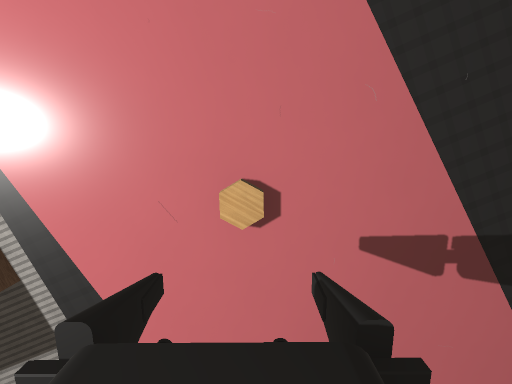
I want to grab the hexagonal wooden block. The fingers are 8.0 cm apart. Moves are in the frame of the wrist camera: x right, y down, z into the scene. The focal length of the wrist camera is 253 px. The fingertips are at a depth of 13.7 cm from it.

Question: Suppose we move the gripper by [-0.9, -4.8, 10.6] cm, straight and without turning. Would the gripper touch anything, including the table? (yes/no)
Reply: no
